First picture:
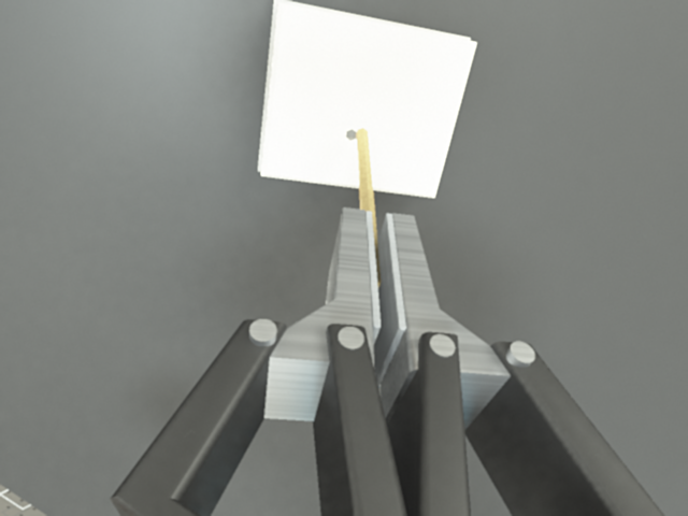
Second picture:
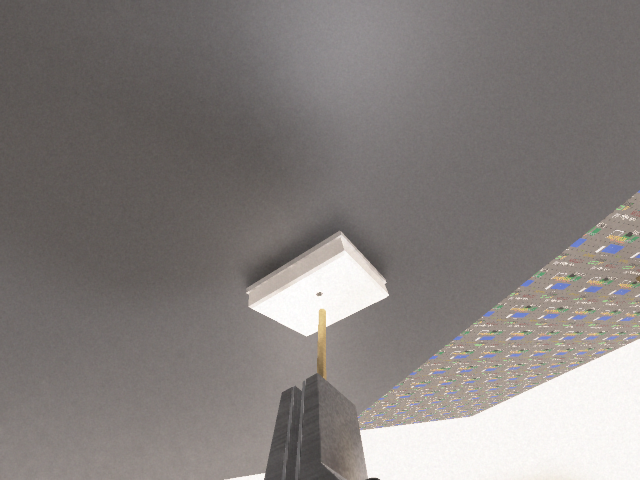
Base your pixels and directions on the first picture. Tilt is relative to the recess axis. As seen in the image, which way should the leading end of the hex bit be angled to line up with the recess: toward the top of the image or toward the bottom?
bottom
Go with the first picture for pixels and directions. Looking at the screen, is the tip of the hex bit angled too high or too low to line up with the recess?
Too high
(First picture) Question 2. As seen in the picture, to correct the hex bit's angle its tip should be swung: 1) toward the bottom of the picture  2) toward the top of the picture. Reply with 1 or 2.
1
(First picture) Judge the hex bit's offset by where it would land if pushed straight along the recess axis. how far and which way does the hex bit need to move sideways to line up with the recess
2.2 mm left
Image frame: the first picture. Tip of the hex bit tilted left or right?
Right
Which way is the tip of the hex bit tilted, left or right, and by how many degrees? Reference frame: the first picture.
Right, 7 degrees
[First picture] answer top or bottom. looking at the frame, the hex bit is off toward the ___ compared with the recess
top
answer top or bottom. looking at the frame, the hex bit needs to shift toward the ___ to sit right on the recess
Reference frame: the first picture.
bottom
